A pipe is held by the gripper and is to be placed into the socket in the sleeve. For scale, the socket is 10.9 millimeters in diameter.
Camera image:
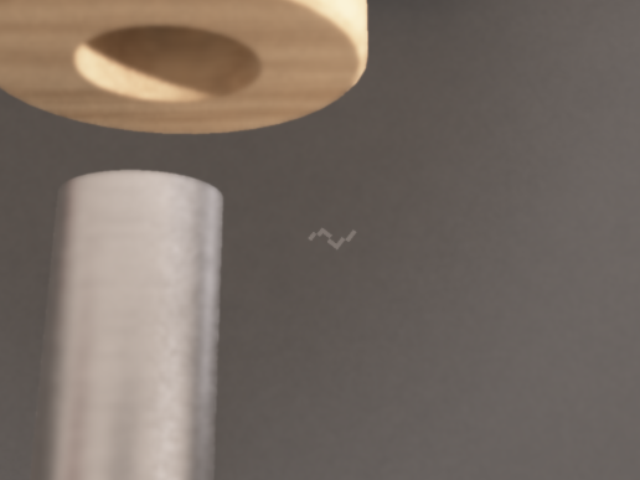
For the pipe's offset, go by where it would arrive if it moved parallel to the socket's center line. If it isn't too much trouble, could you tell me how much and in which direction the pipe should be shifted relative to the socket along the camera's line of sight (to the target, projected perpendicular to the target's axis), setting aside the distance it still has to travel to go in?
4 mm toward the camera
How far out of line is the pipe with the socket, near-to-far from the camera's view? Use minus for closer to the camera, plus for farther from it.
+4 mm
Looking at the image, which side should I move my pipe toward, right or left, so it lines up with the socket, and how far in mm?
Right, 1 mm
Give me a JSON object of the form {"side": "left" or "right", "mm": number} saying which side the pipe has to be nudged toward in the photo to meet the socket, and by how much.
{"side": "right", "mm": 1}
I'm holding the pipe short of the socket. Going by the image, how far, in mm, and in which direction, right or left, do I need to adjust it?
1 mm, right
